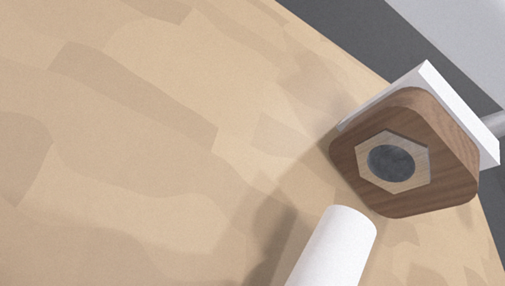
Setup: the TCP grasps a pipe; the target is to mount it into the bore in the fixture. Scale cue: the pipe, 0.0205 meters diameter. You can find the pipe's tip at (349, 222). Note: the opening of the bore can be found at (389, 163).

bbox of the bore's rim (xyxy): [366, 144, 415, 182]
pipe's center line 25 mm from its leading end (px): (323, 278)
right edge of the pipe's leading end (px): (375, 236)
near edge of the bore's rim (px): (399, 146)
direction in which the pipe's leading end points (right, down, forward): [0.57, -0.61, 0.54]
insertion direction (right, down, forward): [0.62, -0.45, 0.65]
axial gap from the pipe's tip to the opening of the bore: 43.9 mm
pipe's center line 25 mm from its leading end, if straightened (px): (322, 270)
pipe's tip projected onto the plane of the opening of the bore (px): (380, 167)
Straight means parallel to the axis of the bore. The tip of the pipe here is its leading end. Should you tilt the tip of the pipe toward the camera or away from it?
away
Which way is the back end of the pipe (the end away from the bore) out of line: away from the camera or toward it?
Away from the camera
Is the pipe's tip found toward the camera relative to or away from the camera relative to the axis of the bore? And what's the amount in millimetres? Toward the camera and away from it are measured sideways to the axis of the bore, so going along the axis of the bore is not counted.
away, 4.3 mm
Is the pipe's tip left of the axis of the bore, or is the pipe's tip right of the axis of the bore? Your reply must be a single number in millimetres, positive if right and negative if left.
-3.0
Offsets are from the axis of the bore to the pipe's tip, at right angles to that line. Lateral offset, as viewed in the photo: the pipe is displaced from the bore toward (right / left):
Left
